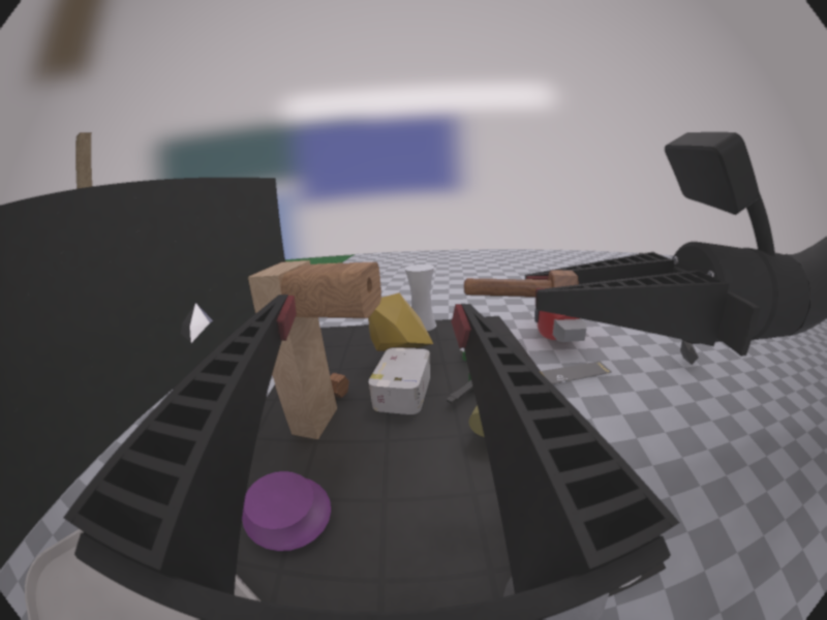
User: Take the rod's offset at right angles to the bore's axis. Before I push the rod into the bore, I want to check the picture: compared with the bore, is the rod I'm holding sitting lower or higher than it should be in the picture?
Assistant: lower
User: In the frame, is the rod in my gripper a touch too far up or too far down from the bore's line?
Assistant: down
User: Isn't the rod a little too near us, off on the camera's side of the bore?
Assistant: Yes
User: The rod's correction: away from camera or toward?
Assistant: Away from the camera.
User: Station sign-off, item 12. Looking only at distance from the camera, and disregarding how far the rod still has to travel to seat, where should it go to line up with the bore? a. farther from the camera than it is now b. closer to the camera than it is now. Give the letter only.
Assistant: a
